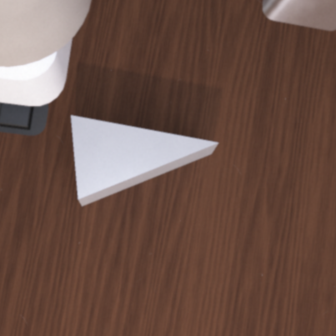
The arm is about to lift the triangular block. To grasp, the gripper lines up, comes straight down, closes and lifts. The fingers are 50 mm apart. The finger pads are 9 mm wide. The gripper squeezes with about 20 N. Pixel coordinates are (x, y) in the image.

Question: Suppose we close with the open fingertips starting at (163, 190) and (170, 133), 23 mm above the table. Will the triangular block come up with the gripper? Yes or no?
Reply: Yes
